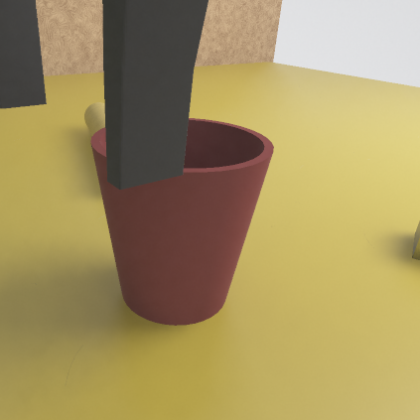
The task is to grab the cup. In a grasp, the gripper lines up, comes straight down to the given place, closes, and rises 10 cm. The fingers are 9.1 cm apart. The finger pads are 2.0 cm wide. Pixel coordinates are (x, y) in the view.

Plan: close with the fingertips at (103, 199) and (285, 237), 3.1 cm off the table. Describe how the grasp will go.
It's held firmly, and lifts cleanly.
